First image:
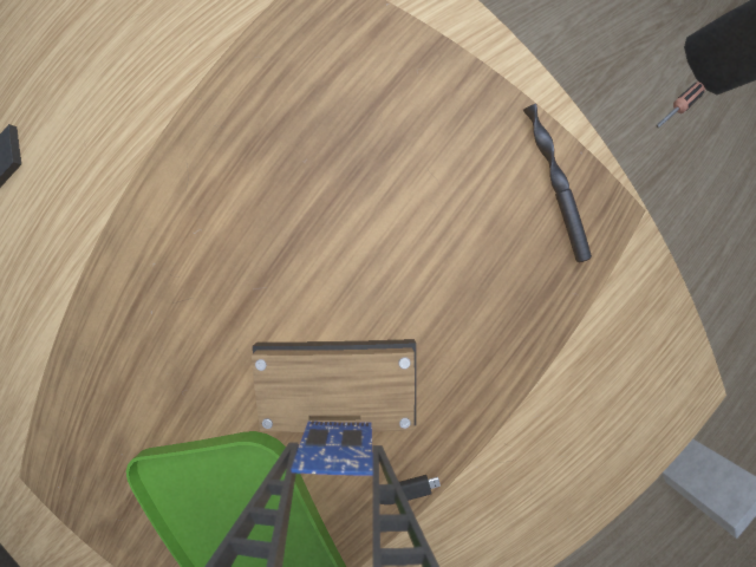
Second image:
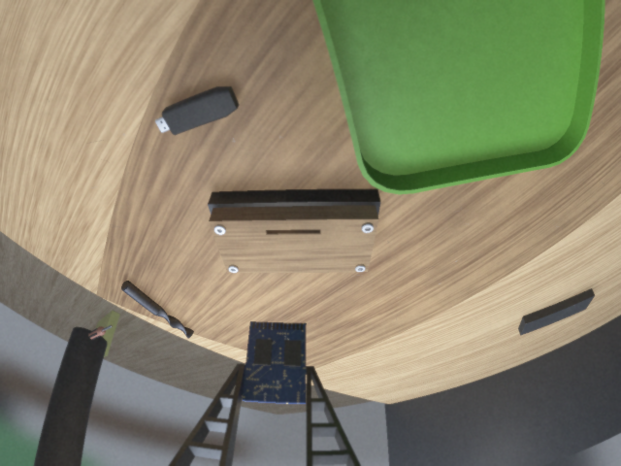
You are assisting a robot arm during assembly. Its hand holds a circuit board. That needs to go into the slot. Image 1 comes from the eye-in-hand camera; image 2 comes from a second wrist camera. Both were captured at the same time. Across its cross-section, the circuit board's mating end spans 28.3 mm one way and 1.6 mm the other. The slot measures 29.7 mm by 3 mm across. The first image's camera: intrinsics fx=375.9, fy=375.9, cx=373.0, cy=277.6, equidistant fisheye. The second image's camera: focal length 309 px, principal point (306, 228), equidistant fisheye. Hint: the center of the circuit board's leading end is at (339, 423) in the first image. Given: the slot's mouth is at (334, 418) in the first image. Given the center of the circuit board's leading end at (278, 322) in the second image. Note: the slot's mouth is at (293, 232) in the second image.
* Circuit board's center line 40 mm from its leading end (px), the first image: (331, 471)
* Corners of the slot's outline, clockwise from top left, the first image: (308, 415), (360, 415), (360, 420), (308, 420)
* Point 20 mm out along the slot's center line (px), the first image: (331, 434)
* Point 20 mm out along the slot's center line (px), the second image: (291, 261)
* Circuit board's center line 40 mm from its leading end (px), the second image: (273, 400)
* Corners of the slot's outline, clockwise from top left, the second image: (265, 230), (320, 229), (320, 233), (266, 234)
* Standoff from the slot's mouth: 45 mm
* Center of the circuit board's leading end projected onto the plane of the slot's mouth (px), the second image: (282, 253)
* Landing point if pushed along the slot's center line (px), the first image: (345, 388)
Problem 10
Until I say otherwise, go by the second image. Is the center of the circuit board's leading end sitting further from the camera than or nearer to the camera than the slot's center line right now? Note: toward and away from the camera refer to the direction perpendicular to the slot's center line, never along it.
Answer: Further
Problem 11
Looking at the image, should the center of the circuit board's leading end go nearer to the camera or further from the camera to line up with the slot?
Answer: Nearer
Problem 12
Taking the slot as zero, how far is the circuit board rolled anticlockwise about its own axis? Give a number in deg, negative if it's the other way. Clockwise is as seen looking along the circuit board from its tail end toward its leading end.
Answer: -2
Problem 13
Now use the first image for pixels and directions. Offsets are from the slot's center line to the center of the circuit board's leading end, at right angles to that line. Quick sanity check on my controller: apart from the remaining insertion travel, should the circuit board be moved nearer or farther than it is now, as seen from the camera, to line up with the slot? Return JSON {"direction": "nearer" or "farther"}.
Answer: {"direction": "farther"}
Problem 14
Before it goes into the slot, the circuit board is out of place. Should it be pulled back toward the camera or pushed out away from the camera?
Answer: Pushed out
